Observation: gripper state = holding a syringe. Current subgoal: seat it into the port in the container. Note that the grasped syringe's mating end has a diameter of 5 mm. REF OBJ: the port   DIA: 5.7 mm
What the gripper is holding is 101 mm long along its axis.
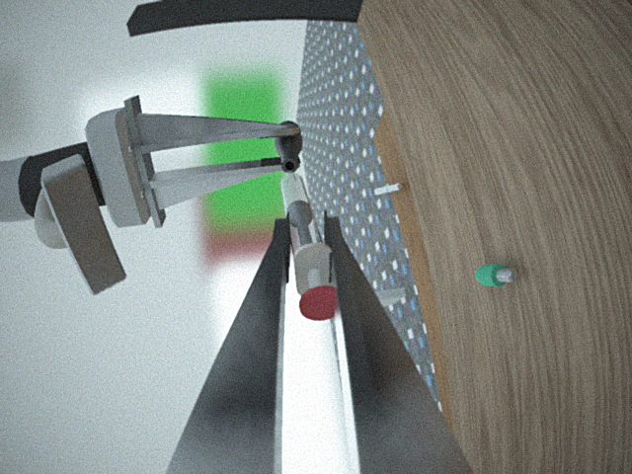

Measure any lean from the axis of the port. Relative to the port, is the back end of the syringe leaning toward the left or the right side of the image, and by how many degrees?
Toward the right side, 4.2 degrees
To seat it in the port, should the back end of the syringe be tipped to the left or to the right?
left
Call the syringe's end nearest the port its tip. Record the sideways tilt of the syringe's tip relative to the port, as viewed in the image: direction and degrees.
Left, 4.2°
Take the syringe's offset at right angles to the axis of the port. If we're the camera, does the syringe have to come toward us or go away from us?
toward us
